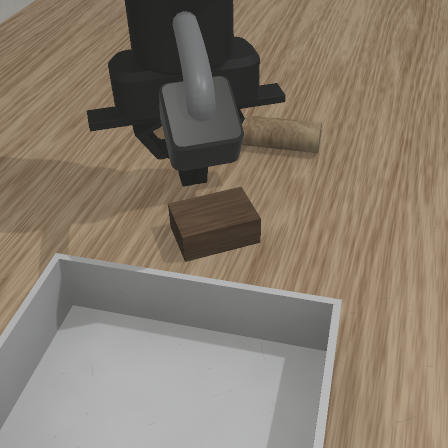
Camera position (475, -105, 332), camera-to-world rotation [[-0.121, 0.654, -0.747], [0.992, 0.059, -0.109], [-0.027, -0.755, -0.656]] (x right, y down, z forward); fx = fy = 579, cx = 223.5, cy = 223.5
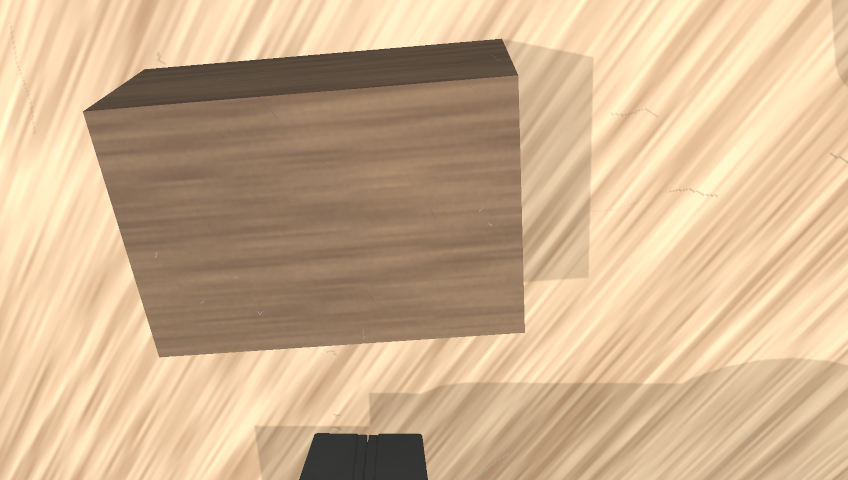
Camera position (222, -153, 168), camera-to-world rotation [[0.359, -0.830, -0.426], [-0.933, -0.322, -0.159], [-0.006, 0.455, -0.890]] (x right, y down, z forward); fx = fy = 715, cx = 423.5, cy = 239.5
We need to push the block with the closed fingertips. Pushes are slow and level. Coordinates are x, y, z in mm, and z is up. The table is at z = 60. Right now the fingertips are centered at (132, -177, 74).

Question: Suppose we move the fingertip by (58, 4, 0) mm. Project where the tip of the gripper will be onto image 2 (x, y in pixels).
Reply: (477, 171)

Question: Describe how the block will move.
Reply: It slides, and turns counterclockwise by about 35° (seen from above).
